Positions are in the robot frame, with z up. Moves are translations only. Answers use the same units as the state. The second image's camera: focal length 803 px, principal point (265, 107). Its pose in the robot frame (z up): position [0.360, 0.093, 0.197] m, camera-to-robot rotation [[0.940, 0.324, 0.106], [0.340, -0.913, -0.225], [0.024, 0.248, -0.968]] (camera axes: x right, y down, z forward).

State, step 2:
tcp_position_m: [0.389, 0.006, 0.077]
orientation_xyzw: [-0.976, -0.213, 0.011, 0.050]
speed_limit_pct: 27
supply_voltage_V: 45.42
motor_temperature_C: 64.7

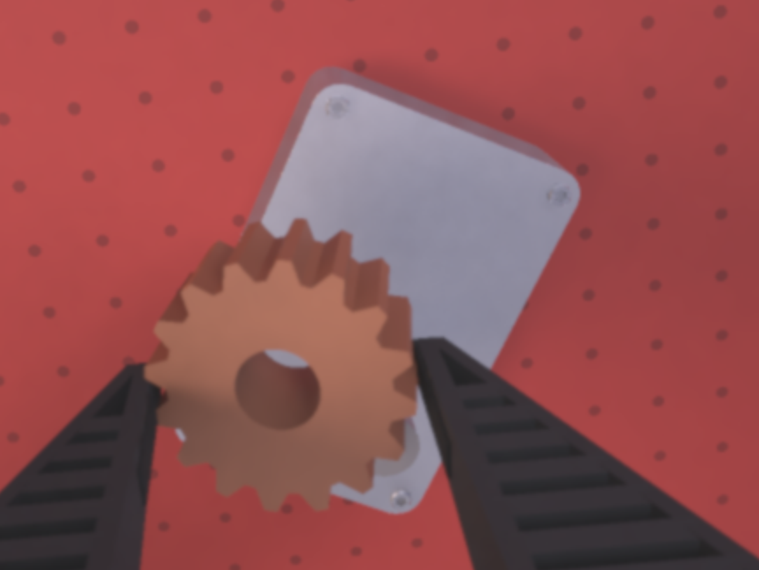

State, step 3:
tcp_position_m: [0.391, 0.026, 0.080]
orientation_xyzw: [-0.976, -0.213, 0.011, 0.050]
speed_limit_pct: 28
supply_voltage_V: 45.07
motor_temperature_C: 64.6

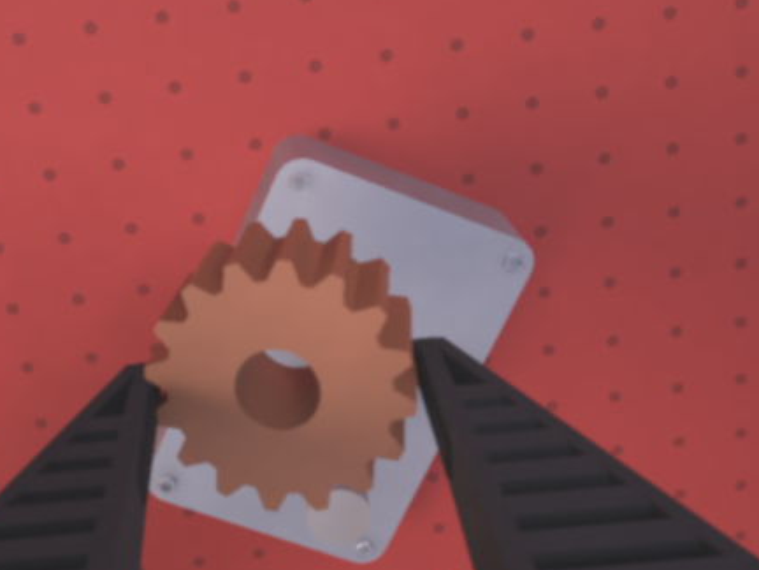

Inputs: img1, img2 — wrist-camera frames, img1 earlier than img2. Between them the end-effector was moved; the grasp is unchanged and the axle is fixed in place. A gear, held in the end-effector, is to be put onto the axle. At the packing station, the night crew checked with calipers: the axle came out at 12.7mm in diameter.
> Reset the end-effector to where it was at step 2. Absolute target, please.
[0.389, 0.006, 0.077]
